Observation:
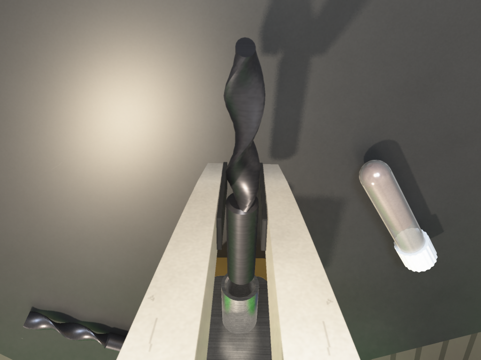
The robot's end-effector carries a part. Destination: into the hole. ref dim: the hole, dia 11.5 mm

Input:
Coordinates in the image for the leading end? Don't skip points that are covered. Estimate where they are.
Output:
(241, 274)
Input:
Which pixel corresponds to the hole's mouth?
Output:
(240, 284)
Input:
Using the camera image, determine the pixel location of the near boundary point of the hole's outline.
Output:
(239, 296)
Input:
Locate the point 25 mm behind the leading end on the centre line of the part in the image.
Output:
(241, 232)
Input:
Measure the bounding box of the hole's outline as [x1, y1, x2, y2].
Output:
[226, 273, 253, 296]
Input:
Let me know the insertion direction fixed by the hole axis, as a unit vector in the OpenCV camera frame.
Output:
[-0.01, 0.77, 0.64]
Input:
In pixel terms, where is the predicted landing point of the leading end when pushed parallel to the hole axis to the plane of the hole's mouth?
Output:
(240, 297)
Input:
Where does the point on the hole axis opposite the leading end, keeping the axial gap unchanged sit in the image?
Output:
(240, 261)
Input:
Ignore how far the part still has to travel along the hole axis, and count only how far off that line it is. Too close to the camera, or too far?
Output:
Too close.
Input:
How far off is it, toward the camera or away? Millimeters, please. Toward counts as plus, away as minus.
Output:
+6.2 mm
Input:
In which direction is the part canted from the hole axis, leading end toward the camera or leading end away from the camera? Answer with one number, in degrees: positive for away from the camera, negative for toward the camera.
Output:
3.1
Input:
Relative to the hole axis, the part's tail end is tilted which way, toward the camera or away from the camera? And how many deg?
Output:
toward, 3.1 degrees
